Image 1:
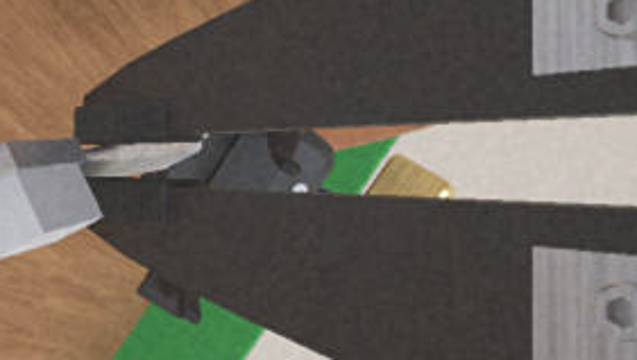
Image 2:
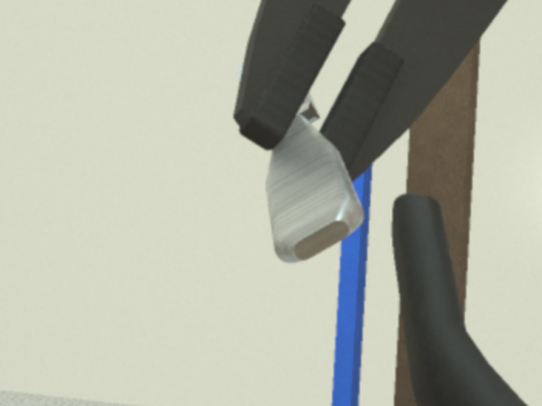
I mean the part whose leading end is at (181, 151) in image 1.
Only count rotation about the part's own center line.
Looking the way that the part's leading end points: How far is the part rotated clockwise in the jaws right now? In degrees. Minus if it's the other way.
-27

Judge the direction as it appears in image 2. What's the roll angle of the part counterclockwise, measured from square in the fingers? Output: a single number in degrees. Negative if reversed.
-27

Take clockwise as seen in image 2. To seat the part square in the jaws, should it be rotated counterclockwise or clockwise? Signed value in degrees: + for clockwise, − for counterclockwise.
-27
